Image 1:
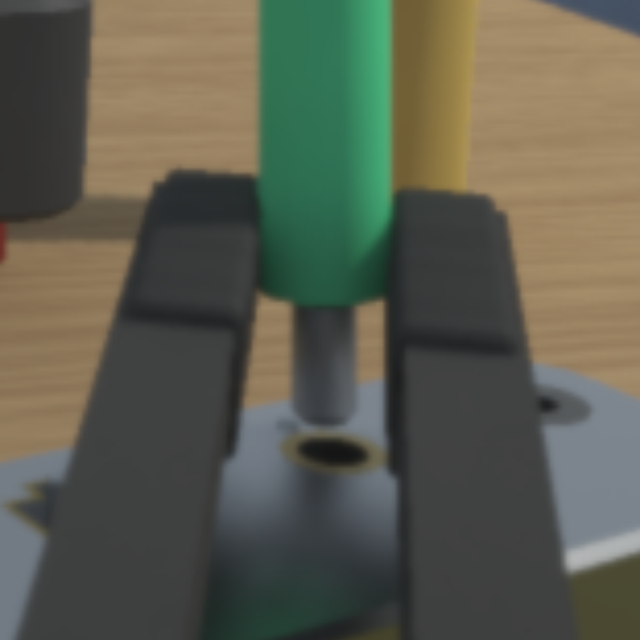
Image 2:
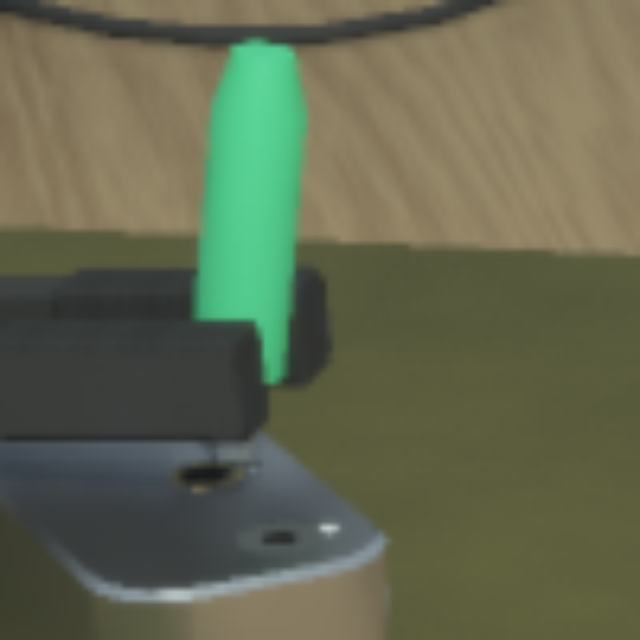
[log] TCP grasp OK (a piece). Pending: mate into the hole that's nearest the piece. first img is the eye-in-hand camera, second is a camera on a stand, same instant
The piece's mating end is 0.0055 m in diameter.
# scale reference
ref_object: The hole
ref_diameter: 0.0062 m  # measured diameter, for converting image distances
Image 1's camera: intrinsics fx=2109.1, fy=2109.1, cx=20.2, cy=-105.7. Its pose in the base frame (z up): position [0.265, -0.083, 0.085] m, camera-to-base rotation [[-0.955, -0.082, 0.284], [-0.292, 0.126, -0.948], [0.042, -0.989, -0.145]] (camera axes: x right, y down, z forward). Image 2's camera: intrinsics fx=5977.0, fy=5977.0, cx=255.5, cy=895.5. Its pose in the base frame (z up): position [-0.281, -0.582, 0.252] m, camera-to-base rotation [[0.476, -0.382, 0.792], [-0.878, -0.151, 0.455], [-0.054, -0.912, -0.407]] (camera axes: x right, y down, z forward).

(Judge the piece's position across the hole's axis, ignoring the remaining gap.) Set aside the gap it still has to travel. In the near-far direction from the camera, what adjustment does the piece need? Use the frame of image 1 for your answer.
Move it nearer the camera.

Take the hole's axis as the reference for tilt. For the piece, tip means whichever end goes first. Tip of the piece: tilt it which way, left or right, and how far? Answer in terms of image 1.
4° to the left

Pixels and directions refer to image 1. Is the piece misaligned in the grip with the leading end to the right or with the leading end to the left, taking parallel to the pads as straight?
right

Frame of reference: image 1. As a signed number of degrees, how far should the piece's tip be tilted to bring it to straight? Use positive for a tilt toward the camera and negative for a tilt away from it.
-7°

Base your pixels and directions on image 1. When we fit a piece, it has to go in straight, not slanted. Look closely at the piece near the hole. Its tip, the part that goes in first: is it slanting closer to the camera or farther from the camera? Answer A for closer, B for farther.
A
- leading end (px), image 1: (324, 420)
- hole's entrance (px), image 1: (333, 452)
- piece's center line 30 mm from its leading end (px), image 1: (323, 70)
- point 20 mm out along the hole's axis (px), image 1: (348, 223)
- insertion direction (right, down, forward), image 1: [-0.04, 0.99, 0.14]
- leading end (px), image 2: (229, 460)
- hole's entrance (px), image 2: (206, 474)
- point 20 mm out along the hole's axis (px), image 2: (196, 311)
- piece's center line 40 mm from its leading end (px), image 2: (257, 128)
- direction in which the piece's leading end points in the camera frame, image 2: [-0.08, 0.92, 0.39]
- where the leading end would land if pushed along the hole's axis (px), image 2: (230, 473)
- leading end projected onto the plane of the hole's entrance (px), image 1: (322, 439)

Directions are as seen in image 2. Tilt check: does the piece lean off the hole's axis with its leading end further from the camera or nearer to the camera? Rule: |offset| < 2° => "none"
none

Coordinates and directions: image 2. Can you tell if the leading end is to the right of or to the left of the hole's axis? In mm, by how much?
right, 2.7 mm

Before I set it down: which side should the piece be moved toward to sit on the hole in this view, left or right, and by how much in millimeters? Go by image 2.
Left, 2.7 millimeters
